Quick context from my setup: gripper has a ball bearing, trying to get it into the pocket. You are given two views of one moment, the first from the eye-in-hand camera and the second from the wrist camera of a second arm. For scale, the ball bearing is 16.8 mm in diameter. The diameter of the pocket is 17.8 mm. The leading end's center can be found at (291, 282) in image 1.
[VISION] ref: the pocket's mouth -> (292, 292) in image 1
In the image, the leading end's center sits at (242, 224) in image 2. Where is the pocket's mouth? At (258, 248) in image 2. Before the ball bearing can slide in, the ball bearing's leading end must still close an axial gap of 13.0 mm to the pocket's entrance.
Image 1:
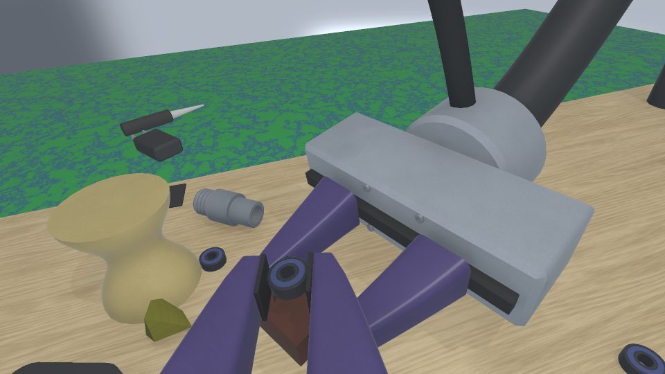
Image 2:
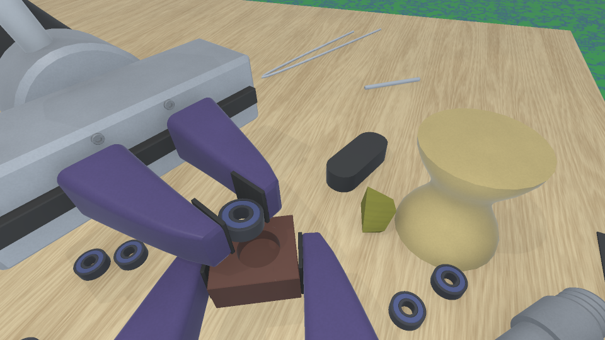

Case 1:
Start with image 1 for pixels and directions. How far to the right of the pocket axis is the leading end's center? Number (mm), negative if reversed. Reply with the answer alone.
0
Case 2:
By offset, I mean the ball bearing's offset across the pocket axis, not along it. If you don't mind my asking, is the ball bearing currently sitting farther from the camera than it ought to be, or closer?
closer
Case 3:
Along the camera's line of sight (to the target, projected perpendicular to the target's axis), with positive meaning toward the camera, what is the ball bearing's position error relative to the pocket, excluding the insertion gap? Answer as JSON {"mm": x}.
{"mm": 5}
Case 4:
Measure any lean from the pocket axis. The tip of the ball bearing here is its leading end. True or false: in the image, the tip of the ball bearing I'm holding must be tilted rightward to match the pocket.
False
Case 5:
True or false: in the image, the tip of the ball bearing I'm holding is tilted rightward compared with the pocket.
True
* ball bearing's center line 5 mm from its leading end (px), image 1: (288, 274)
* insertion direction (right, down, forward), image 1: [0.06, 0.80, 0.60]
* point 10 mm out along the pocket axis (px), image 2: (254, 233)
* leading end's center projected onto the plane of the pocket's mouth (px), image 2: (247, 244)
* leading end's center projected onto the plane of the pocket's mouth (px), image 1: (295, 301)
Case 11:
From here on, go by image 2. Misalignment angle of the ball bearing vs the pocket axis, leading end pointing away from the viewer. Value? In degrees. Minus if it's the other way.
-3.0
